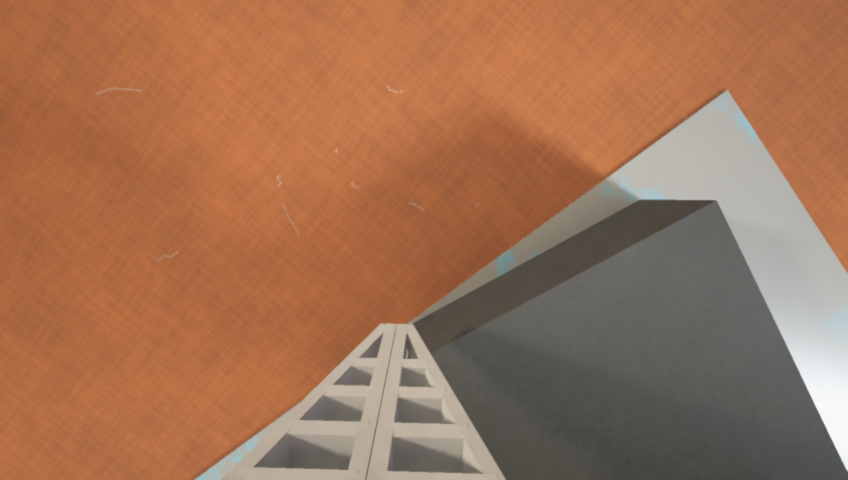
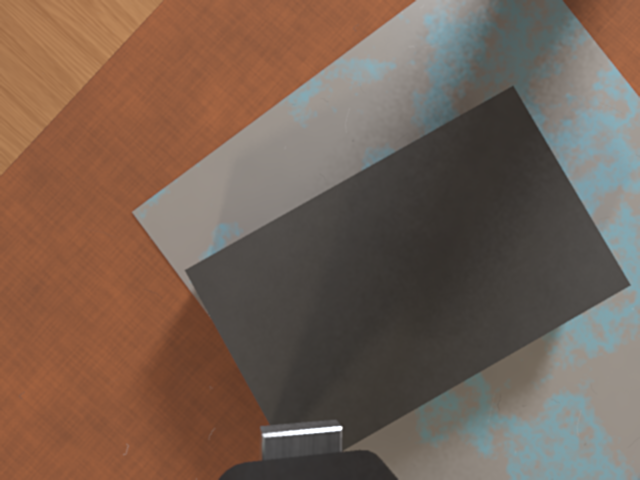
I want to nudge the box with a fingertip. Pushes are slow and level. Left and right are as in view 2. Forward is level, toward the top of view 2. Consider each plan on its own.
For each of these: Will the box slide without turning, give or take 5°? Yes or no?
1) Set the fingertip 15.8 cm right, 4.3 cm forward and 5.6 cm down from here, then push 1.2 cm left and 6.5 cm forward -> No
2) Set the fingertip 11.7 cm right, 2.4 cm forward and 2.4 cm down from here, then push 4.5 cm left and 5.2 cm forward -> No
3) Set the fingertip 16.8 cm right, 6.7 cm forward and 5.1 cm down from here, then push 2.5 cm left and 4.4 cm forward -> No
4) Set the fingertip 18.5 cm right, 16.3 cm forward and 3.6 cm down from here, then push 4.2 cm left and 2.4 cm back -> Yes
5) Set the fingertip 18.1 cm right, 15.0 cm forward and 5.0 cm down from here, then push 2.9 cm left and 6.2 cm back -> No
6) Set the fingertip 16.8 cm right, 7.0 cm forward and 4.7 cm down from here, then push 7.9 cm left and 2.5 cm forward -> No
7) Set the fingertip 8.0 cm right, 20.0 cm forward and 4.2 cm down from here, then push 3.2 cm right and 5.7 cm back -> No
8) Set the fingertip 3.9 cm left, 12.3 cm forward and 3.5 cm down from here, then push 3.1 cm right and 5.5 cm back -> No
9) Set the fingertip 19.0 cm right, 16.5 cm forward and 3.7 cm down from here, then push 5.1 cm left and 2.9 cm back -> Yes
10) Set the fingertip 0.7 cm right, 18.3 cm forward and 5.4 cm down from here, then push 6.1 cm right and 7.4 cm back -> Yes
